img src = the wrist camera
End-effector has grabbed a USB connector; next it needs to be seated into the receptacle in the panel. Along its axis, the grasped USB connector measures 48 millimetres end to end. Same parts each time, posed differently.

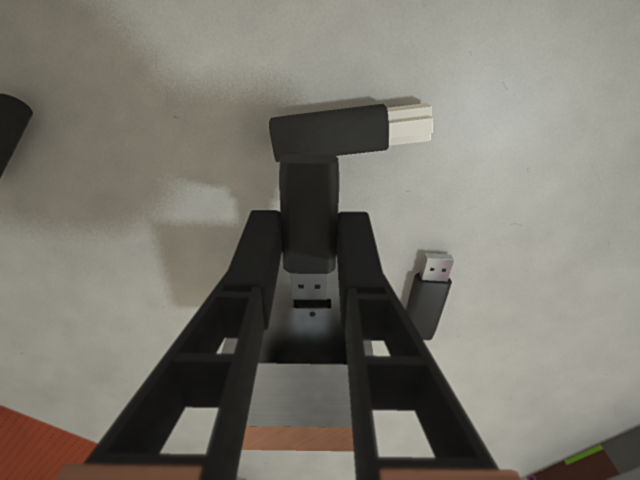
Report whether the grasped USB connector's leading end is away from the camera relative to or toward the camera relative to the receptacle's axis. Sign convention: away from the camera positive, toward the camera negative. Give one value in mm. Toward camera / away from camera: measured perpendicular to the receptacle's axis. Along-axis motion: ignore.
+2.1
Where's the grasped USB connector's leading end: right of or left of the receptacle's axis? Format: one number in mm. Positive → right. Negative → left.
-1.1
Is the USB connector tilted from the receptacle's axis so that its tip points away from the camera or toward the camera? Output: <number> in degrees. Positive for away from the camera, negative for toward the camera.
0
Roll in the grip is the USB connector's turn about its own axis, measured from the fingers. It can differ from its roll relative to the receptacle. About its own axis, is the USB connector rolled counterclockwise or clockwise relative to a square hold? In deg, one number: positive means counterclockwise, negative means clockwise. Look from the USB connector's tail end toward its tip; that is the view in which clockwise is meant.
0
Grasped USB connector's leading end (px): (309, 295)

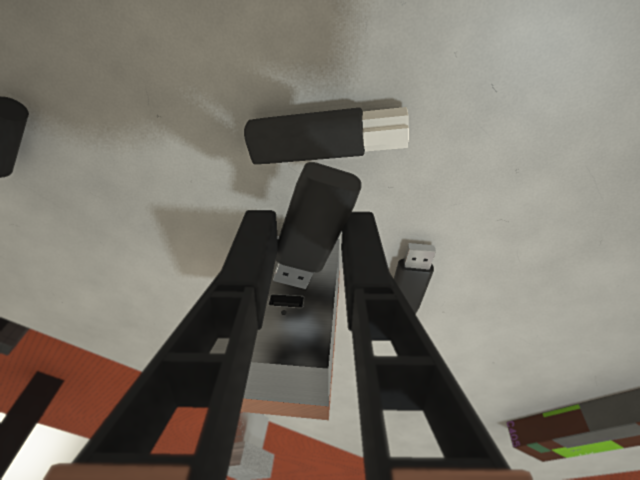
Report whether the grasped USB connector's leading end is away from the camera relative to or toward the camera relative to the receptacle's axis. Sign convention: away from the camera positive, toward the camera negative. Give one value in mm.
+0.4
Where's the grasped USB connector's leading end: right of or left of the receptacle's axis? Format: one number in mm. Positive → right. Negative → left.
+2.3
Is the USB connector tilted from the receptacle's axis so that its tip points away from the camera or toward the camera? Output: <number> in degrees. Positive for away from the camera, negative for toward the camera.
+7
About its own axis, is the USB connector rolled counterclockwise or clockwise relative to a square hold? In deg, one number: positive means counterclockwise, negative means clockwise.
-4
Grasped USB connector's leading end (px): (290, 280)

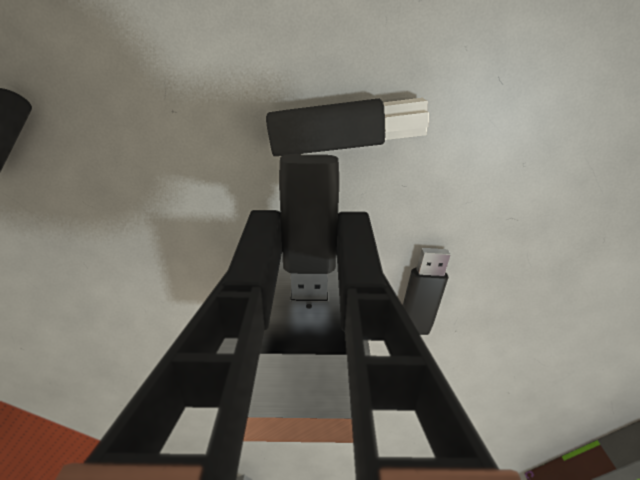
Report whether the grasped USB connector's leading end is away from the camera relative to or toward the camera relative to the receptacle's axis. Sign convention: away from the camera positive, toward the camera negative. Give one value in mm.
0.0
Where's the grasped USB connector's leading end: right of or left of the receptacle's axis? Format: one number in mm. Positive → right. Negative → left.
0.0
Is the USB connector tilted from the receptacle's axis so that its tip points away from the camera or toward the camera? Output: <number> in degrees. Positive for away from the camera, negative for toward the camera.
0
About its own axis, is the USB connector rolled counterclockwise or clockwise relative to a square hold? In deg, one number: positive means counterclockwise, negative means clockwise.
0
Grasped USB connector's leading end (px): (309, 295)

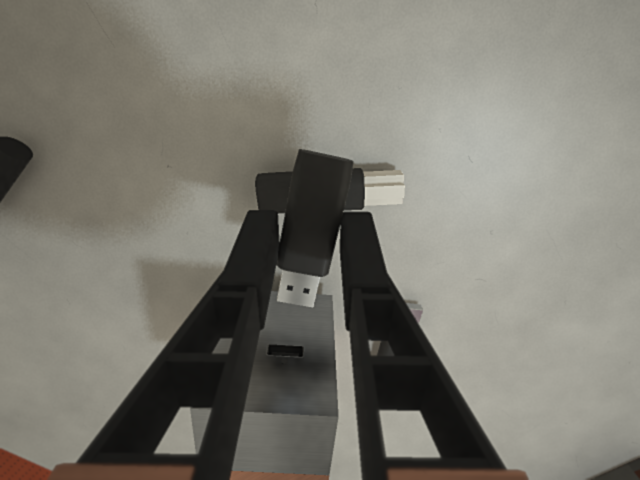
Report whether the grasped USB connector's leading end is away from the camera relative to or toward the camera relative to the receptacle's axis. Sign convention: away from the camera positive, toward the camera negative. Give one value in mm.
-0.8
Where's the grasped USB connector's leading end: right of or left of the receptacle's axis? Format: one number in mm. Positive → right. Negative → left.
+2.4
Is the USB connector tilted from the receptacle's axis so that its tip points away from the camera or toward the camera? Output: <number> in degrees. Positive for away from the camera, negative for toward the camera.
-7
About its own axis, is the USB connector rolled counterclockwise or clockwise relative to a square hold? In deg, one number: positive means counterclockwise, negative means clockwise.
+1
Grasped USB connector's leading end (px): (295, 301)

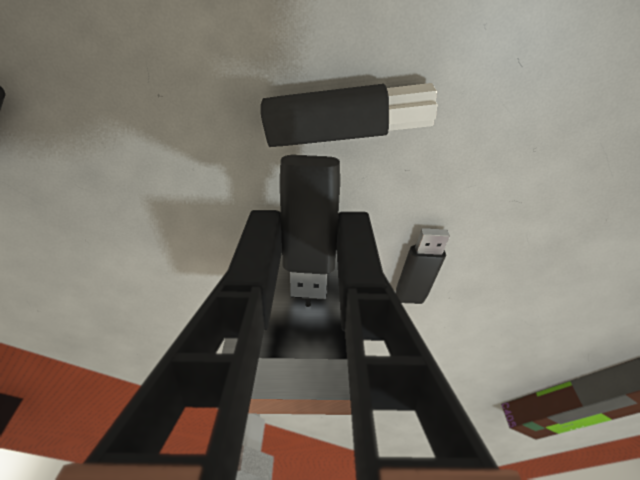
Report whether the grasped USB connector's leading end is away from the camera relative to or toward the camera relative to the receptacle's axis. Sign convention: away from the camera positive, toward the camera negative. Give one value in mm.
-2.3
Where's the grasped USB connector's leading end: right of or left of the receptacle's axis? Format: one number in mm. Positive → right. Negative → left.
0.0
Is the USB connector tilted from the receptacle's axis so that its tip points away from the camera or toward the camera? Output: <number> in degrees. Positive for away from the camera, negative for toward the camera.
-10
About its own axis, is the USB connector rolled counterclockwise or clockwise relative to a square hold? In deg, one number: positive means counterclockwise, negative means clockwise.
-4
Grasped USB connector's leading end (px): (308, 293)

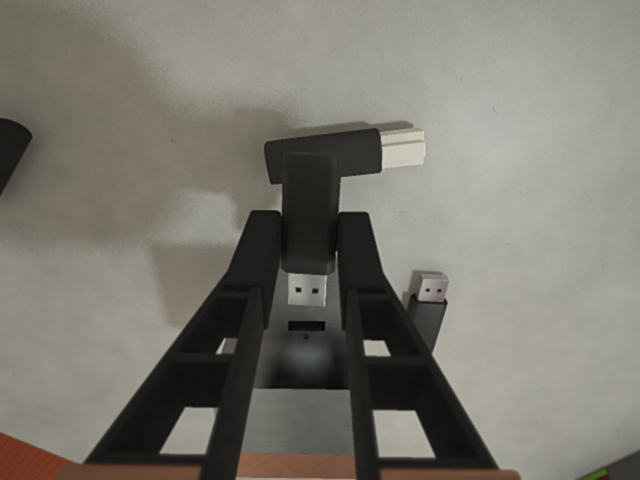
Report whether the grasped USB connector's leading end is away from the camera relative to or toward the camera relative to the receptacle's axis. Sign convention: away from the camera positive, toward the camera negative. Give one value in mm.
+1.5
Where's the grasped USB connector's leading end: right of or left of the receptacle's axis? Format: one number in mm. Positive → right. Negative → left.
+0.1
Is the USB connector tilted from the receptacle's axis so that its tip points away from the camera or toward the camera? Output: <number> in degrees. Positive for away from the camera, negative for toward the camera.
-8
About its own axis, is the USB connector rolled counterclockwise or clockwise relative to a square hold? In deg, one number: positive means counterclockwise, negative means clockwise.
-3
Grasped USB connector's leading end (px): (306, 302)

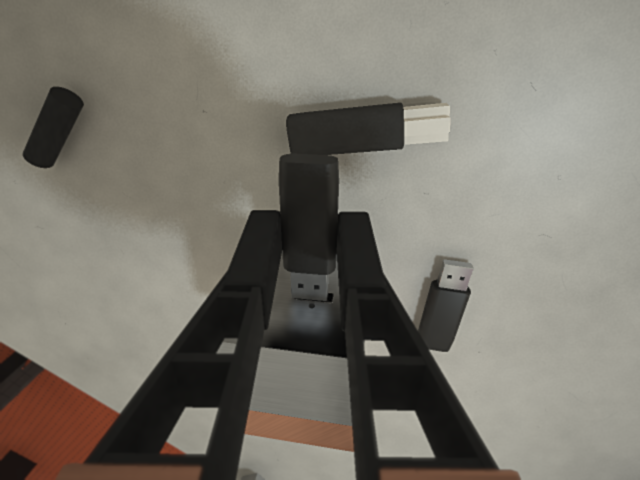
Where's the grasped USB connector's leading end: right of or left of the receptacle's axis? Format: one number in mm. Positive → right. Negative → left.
-1.6
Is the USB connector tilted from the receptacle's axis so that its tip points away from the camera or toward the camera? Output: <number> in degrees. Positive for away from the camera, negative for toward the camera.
+1
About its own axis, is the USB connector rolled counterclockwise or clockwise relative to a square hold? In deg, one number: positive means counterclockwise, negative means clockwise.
-7
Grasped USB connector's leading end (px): (309, 295)

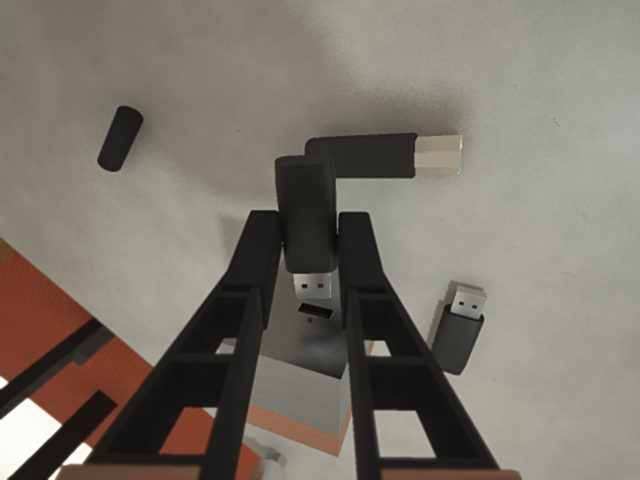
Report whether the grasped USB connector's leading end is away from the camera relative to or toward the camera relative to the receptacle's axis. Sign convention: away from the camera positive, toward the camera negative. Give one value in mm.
-4.6
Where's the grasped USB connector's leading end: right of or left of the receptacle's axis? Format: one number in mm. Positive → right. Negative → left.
-0.5
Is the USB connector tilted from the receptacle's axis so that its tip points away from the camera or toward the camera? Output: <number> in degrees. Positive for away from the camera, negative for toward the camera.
+1
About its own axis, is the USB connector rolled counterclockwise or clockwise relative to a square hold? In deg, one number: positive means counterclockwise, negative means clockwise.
0
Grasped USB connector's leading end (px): (313, 294)
